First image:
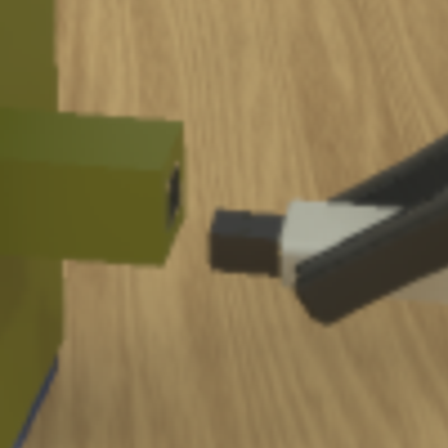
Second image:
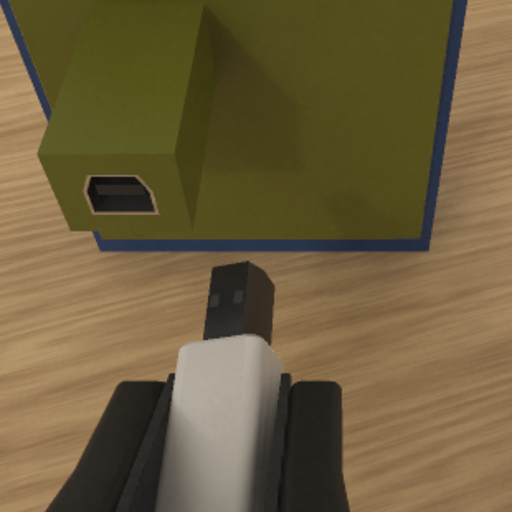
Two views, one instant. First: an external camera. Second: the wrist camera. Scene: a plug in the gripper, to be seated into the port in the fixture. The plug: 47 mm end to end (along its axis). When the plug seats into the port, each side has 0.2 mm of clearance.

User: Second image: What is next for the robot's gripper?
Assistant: Turn the plug 17° clockwise, as seen from its rear end. Shift the plug 18.2 mm left and 11.1 mm to the near side. Then guide it straight in.
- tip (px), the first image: x=213, y=237
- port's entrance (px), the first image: x=173, y=193
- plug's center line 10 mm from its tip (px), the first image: x=273, y=242
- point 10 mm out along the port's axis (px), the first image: x=236, y=198
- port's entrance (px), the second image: x=119, y=194
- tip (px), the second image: x=240, y=276
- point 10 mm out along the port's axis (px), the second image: x=103, y=258
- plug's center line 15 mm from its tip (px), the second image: x=230, y=375
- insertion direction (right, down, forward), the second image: [0.00, -0.72, 0.69]
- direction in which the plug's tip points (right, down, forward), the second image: [0.01, -0.73, 0.69]
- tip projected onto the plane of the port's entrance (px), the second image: x=242, y=258
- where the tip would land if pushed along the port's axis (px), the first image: x=194, y=235

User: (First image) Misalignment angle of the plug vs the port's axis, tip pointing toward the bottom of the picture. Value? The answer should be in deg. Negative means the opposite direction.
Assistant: -1

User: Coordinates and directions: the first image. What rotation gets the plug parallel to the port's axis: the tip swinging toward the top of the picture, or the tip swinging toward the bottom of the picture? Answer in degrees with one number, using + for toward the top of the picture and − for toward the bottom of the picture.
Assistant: -1
